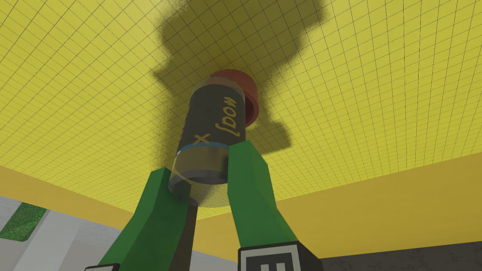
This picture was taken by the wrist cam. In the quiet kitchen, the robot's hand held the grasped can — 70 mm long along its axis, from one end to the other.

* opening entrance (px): (229, 111)
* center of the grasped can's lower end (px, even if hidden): (218, 97)
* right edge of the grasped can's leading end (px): (241, 99)
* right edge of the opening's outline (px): (253, 113)
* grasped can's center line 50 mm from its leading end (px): (211, 157)
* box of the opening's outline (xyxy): [205, 91, 254, 128]
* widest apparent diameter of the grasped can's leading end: 47 px
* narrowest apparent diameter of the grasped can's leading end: 37 px
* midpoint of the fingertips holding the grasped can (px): (208, 168)
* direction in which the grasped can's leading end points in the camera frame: [0.00, -0.75, 0.66]
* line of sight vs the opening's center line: 42 deg
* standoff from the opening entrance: 3.1 mm
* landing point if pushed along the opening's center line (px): (219, 94)
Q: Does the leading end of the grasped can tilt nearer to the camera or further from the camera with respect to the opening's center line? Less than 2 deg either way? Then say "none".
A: none
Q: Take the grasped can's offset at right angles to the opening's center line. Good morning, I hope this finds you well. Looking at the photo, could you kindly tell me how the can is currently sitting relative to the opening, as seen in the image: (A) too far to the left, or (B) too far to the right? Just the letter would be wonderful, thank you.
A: A
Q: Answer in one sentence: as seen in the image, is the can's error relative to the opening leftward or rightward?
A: Its error is leftward.
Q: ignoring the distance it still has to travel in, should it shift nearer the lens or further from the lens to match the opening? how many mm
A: further from the lens, 14.9 mm
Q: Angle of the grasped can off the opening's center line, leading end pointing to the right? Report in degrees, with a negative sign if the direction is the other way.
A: 0
